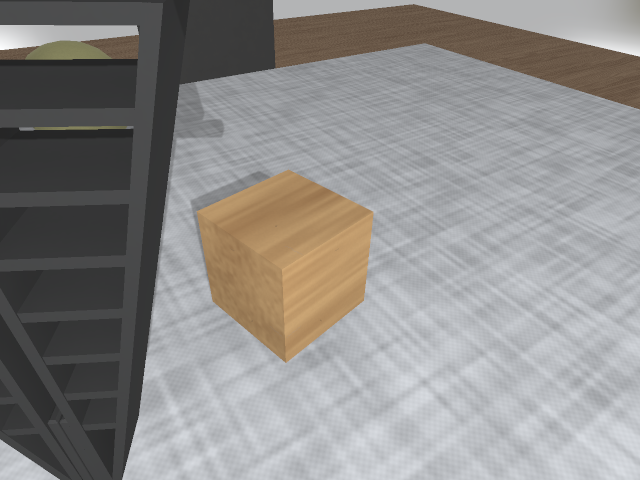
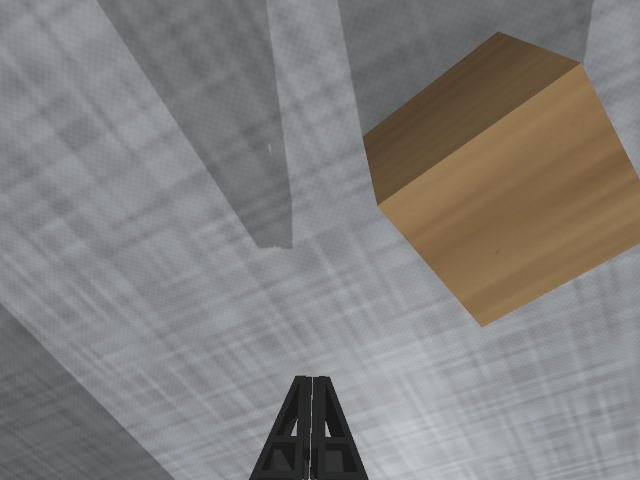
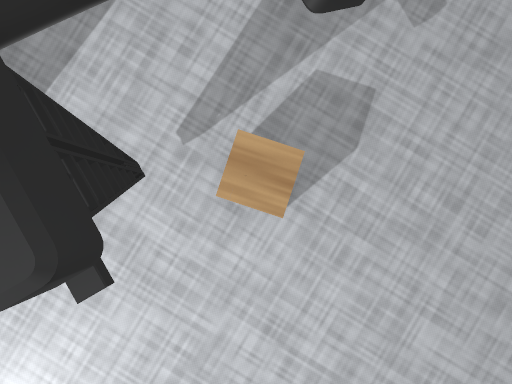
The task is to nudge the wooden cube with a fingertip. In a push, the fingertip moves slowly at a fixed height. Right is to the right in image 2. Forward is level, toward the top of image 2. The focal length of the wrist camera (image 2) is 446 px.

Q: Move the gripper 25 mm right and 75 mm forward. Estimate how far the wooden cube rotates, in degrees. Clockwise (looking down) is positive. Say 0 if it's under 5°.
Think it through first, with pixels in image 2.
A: The push goes from (312, 392) to (417, 172).
In image 2, it goes mostly up.
The center of mass is at (490, 176). Projected to the push's height, it's at (499, 188).
The push's line passes left of the center of mass.
Pushing up, left of the center of mass, turns it clockwise.
Answer: 34
